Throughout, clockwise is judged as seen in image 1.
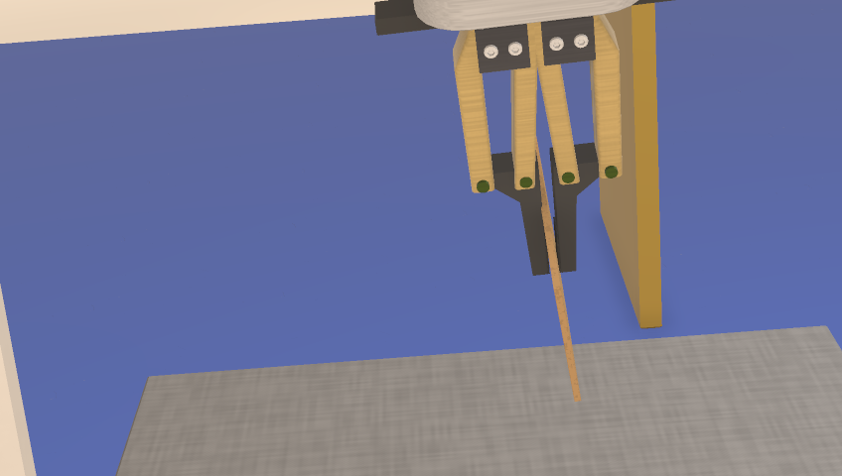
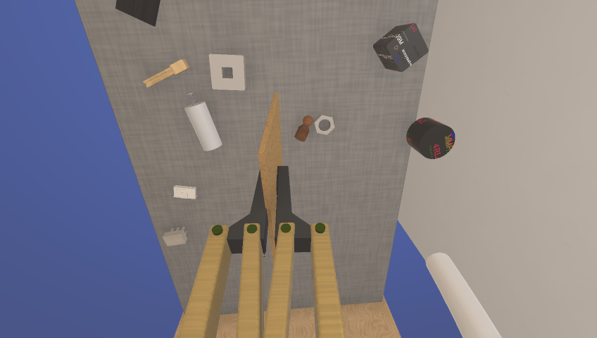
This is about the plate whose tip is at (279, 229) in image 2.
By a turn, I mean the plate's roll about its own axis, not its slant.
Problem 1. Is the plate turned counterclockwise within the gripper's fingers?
Yes
